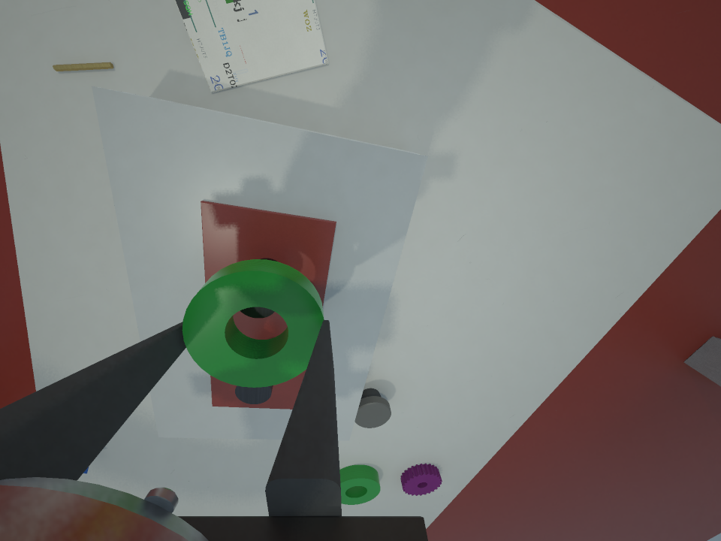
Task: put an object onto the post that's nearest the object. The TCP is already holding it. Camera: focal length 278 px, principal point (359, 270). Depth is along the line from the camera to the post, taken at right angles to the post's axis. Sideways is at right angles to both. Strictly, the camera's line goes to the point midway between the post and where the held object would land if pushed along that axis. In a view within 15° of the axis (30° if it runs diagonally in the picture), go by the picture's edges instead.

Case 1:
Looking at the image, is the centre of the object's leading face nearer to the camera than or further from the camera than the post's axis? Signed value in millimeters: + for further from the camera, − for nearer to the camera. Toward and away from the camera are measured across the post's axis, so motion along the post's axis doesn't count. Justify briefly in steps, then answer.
Leading end at (262, 316), post at (256, 301)
Gap along the axis ≈ 4.2 mm
Pushed straight on, it lands at (263, 311)
Its miss has a component of 8.2 px further from the camera
Scale that way ≈ 1.57 px/mm
Offset = 8.2 / 1.57 = 5.2 mm
Final answer: 5.2

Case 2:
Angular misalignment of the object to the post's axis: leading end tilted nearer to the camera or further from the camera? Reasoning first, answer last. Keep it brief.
Leading end at (262, 316)
10 mm back along its center line: (259, 326)
If it were straight, that would be at (258, 328)
The difference has a component of 2.1 px nearer to the camera
At about 1.65 px/mm, that's 2.1 / 1.65 = 1.3 mm
Its back end leans asin(1.3 / 10) = 7° that way, so its leading end points further from the camera
Final answer: further

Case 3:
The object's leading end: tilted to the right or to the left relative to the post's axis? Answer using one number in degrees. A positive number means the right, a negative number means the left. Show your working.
Leading end at (262, 316)
10 mm back along its center line: (259, 326)
If it were straight, that would be at (258, 328)
The difference has a component of 0.6 px to the right
At about 2.12 px/mm, that's 0.6 / 2.12 = 0.3 mm
Its back end leans asin(0.3 / 10) = 2° that way, so its leading end points to the left
Final answer: -2

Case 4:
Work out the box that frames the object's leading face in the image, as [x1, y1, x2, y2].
[196, 259, 323, 365]

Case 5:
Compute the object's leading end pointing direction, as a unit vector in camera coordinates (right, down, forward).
[-0.18, -0.35, 0.92]

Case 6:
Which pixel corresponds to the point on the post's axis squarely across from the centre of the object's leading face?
(254, 305)

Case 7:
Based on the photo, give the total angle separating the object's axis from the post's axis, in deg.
7
